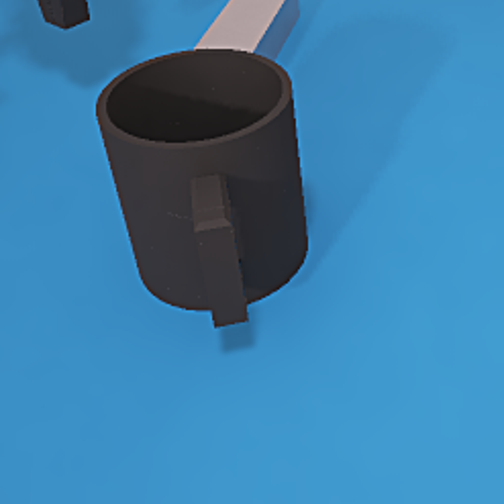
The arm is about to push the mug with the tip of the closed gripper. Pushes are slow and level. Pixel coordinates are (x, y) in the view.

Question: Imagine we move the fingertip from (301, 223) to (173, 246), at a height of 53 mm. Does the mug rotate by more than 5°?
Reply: Yes

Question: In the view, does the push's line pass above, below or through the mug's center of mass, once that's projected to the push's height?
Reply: Below it
